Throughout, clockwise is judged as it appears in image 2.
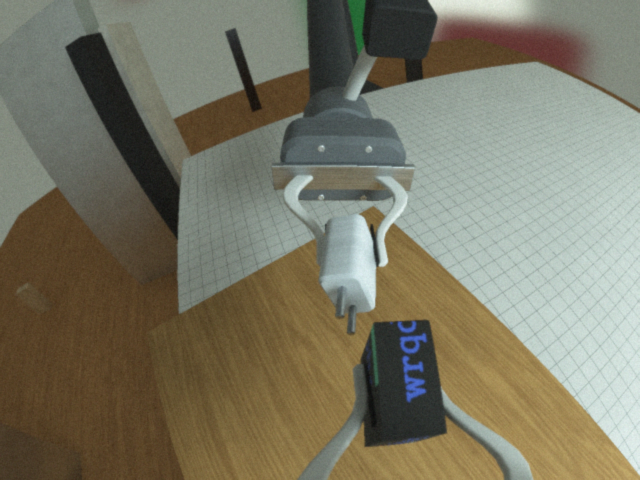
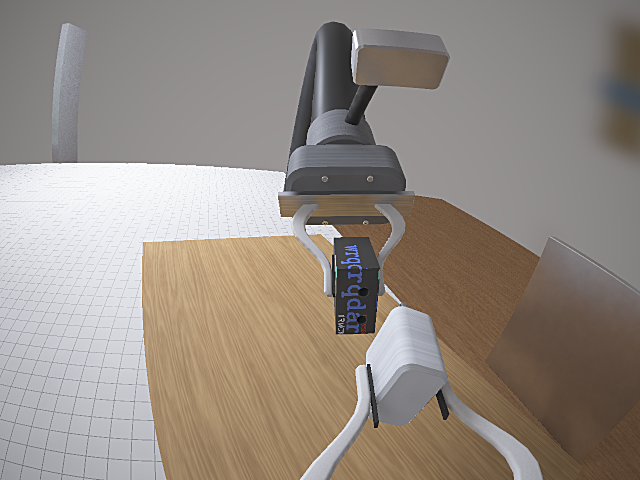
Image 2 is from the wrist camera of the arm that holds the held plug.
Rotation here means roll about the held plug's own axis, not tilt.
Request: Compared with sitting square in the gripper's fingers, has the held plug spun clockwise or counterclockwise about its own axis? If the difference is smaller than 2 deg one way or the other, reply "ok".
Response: clockwise
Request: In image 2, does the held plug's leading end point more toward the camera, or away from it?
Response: away
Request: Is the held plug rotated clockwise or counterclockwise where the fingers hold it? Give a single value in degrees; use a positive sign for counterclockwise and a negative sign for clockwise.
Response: -21
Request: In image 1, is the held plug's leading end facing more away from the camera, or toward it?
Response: toward
